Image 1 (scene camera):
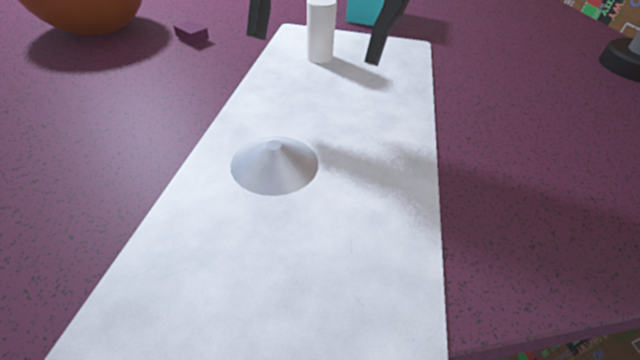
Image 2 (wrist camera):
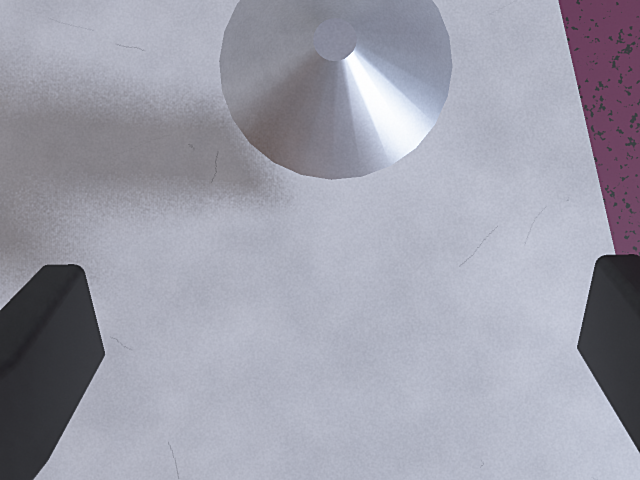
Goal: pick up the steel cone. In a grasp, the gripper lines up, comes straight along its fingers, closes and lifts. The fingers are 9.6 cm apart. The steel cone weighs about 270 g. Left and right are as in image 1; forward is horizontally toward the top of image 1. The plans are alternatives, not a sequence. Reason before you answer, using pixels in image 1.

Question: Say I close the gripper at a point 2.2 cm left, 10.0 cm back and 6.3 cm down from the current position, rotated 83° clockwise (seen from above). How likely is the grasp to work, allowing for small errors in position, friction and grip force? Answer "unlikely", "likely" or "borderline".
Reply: Open fingertips: (253, 237) and (297, 149)
Their height above the table: 0.5 cm
Way in: a finger hits the steel cone at (309, 152).
Answer: unlikely

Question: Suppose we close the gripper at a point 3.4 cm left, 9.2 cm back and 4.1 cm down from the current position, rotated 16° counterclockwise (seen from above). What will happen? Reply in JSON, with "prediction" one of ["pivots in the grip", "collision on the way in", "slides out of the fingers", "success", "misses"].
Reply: Open fingertips: (197, 153) and (326, 166)
Their height above the table: 2.7 cm
Way in: clear.
Between the pads: nothing. They close 0.7 cm to the side of it.
Answer: {"prediction": "misses"}
